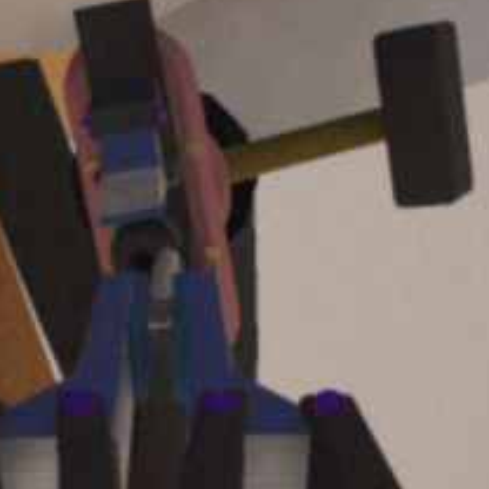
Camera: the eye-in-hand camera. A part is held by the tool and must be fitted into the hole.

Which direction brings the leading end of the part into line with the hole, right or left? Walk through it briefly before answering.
Tip at [167, 258], hole at [142, 261]
Gap along the axis ≈ 16.8 mm
Pushed straight in, it lands at [170, 244]
Its miss has a component of 28.4 px right
Scale that way ≈ 4.3 px/mm
Offset = 28.4 / 4.3 = 6.6 mm
=> left
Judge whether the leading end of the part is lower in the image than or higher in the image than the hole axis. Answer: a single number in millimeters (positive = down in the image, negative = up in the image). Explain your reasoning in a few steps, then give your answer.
Tip at [167, 258], hole at [142, 261]
Gap along the axis ≈ 16.8 mm
Pushed straight in, it lands at [170, 244]
Its miss has a component of 17.2 px up in the image
Scale that way ≈ 4.23 px/mm
Offset = 17.2 / 4.23 = 4.1 mm
=> -4.1
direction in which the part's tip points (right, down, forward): [-0.01, -0.24, 0.97]
